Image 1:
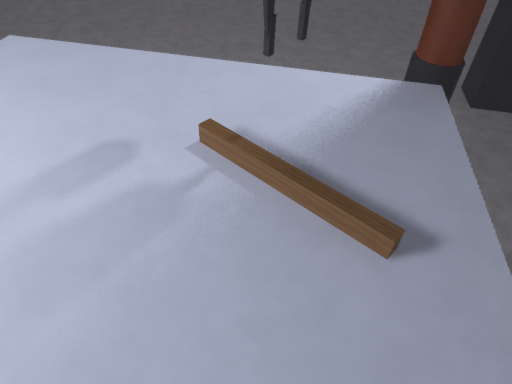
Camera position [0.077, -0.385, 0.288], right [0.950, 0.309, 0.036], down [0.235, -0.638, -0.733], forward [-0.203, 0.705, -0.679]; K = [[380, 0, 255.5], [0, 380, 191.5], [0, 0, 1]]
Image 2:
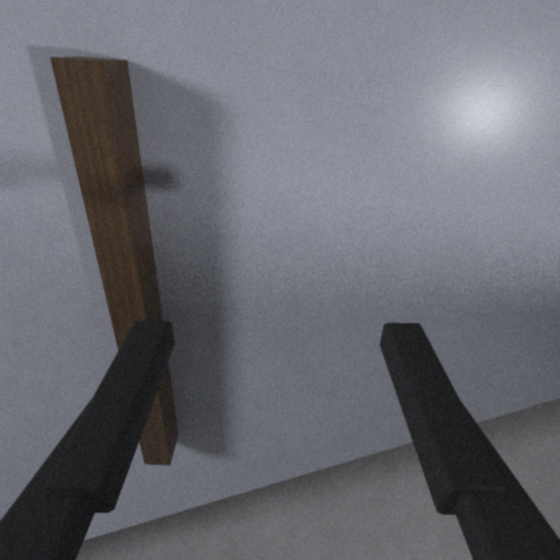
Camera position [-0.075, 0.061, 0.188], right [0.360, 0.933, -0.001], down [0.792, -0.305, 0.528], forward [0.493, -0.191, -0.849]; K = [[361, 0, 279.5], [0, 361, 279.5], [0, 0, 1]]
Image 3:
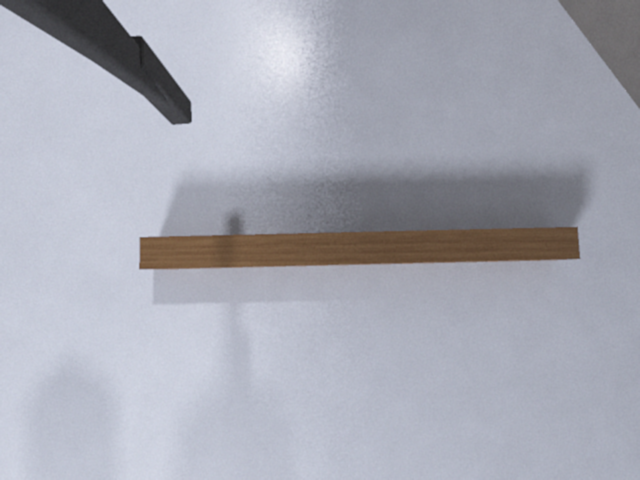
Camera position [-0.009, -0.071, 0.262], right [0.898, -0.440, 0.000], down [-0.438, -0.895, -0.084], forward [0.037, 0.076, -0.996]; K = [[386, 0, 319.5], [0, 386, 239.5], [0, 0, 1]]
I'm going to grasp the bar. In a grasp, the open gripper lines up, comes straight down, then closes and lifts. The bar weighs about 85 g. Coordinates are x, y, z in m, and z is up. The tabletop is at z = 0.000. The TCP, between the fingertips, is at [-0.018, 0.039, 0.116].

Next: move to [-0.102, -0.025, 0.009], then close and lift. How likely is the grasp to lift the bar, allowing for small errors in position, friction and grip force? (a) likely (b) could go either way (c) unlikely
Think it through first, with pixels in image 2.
Open fingertips: [8, 72] and [133, 73]
Their height above the table: 0.009 m
Way in: clear.
The fingers overlap it by 0.017 m from their tips.
Width at the pads: 0.019 m
Once gripped, the pads press on it head-on.
Weight: about 85 g
Center of mass: [138, 316], 0.129 m horizontally from the middle of where it's gripped
The pads can hold that.
Answer: a
